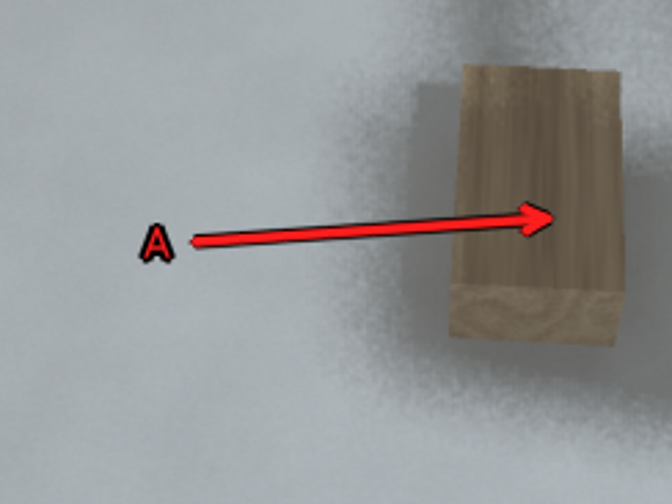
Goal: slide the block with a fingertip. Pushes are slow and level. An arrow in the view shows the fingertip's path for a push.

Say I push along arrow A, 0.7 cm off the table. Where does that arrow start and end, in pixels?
From (195, 241) to (547, 218)

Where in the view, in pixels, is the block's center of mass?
(536, 201)

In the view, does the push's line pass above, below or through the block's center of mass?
Below it

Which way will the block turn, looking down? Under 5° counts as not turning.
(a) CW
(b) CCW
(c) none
b
